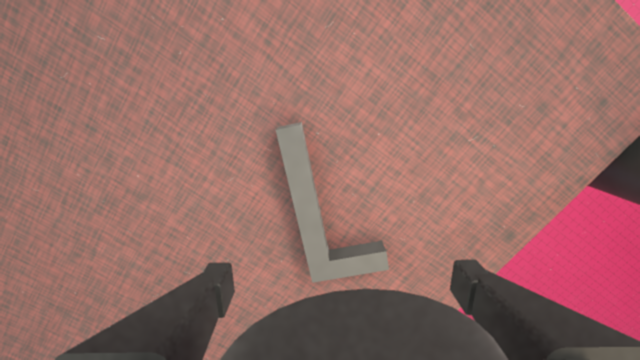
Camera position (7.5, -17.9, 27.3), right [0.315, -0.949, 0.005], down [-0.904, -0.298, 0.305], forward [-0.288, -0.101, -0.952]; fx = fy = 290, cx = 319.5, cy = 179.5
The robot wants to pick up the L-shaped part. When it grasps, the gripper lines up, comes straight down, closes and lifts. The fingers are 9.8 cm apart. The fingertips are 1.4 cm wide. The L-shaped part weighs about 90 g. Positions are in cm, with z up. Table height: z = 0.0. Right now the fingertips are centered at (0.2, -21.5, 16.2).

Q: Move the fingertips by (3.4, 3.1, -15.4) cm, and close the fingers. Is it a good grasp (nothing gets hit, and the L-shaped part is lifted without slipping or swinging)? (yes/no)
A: yes
